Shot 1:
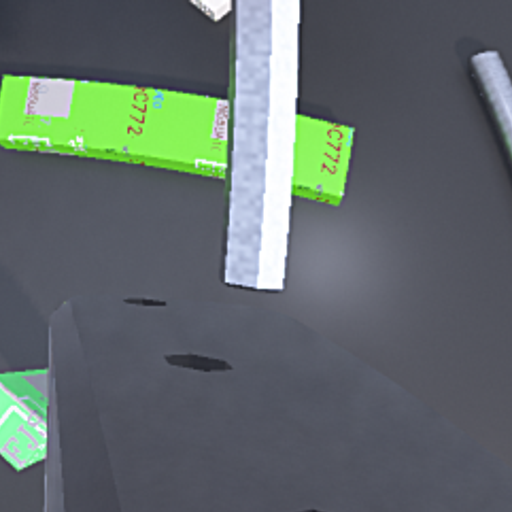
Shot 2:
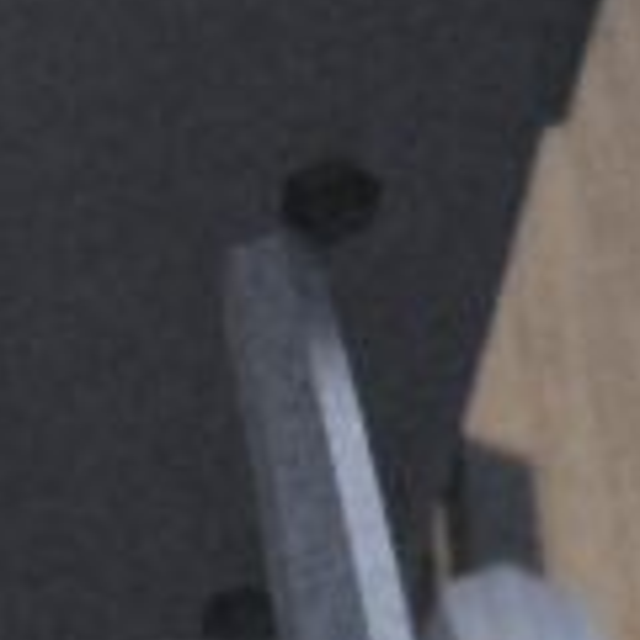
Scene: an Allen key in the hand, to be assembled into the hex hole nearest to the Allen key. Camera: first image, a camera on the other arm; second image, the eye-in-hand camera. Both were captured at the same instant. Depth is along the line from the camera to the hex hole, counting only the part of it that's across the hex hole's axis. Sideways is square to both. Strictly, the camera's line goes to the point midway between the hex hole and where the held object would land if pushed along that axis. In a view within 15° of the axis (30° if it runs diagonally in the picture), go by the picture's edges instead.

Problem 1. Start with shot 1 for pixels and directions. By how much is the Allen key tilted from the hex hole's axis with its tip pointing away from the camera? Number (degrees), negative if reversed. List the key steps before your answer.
Tip at [249, 287]
20 mm back along its center line: [263, 57]
If it were straight, that would be at [264, 58]
The difference has a component of 0.3 px toward the camera
At about 2.2 px/mm, that's 0.3 / 2.2 = 0.1 mm
Its back end leans asin(0.1 / 20) = 0° that way
Answer: 0
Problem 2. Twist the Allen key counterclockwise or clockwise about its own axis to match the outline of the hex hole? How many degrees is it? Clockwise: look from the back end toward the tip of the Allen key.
counterclockwise, 3 deg
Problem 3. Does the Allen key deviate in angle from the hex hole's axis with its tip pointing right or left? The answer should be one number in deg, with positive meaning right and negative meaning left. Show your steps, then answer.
Tip at [249, 287]
20 mm back along its center line: [263, 57]
If it were straight, that would be at [264, 58]
The difference has a component of 1.5 px left
At about 12.51 px/mm, that's 1.5 / 12.51 = 0.1 mm
Its back end leans asin(0.1 / 20) = 0° that way
Answer: 0
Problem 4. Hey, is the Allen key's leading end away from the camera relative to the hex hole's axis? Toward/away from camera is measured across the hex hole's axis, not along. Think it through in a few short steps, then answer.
Shot 1: tip at [249, 287], hex hole at [197, 362]
Shot 2: tip at [269, 275], hex hole at [330, 201]
Let g be the gap along the axis, d the offset away from shot 1's camera, and s the offset to the right in shot 1
s ≈ 3.7 mm
In shot 1 it looks 7.1 mm out along the axis: 0.98 g + 0.22 d - 0.01 s = 7.1
In shot 2 it looks -4.3 mm across the axis (right is positive): -0.6 d - 0.8 s = -4.3
Solving: g = 6.8 mm, d = 2.2 mm
Answer: yes
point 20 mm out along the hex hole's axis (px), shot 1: [214, 128]
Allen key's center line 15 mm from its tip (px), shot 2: [306, 443]
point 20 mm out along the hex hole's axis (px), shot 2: [386, 410]
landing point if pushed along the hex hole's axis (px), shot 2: [255, 211]
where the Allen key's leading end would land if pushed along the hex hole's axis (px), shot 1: [241, 363]
